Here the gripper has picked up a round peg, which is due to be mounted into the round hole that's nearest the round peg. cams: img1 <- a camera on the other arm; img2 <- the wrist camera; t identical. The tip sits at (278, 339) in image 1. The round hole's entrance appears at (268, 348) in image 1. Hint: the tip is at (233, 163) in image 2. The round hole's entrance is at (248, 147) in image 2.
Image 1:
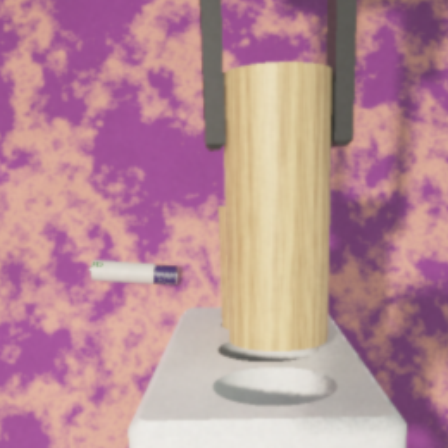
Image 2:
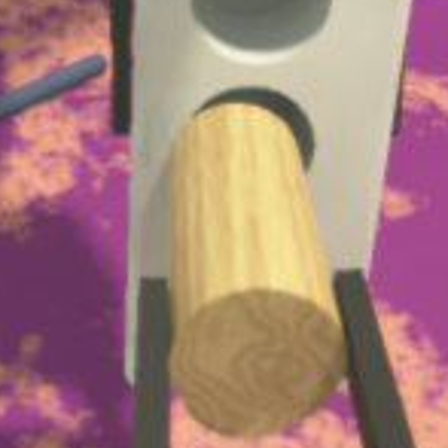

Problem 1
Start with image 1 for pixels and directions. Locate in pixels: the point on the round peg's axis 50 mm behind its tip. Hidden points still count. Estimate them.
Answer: (276, 133)

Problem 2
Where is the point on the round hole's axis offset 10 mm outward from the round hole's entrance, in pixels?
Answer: (267, 309)

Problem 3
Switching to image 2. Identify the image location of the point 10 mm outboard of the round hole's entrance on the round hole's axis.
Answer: (252, 171)

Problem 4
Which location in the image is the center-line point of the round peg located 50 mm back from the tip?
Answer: (251, 310)

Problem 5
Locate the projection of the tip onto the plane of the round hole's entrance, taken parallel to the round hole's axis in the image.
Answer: (233, 159)

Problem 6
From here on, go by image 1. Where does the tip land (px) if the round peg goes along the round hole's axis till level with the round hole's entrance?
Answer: (278, 345)

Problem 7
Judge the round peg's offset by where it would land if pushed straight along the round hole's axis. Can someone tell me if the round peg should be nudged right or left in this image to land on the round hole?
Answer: It should be nudged left.

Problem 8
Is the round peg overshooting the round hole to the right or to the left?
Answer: right

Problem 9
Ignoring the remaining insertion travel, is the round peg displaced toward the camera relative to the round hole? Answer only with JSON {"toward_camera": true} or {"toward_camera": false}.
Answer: {"toward_camera": false}

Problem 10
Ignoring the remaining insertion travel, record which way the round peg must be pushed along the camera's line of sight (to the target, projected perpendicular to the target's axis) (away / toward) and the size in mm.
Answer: Toward, 2.8 mm
